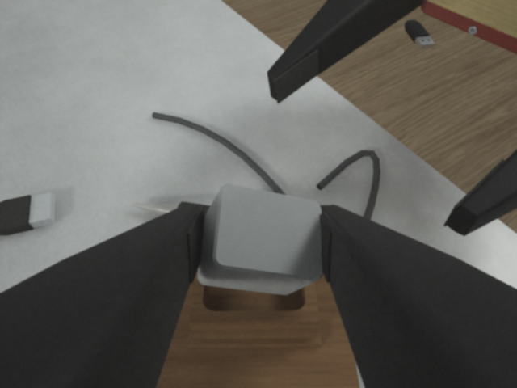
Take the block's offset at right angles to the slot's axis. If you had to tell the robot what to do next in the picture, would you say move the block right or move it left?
I'd say move it right.

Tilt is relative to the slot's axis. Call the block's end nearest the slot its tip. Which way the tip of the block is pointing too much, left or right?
It points too much to the left.

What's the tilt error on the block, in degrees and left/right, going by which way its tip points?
18.4° left

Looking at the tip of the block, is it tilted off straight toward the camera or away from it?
Away

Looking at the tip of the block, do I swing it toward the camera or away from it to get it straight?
Toward

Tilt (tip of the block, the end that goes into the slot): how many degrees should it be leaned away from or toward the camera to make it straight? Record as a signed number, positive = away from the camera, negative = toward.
-19.6°
